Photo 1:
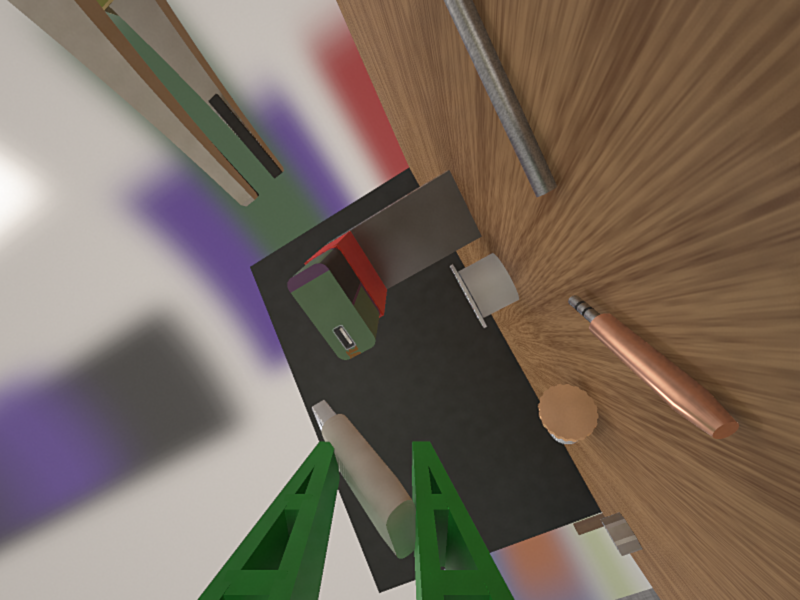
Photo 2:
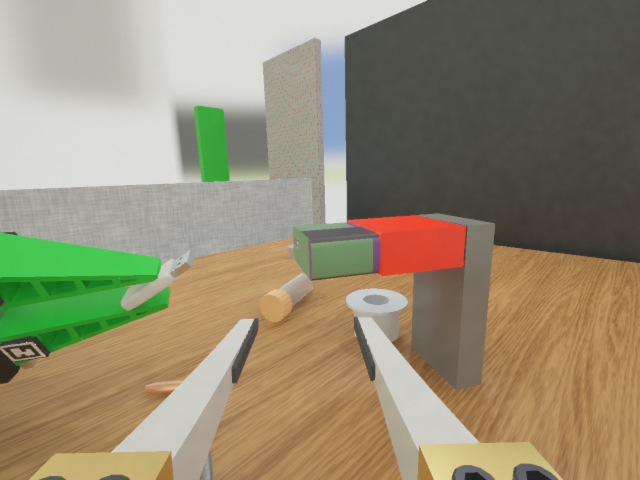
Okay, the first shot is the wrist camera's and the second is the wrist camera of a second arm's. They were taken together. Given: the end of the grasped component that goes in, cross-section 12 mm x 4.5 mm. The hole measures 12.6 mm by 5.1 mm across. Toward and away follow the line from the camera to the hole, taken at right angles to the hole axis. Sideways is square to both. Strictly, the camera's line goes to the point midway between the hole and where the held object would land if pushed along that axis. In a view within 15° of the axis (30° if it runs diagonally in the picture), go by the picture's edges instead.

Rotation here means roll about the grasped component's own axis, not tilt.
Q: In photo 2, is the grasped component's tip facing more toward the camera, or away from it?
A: toward
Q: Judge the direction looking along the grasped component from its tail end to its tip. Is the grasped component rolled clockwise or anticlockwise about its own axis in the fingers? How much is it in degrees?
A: 14° anticlockwise
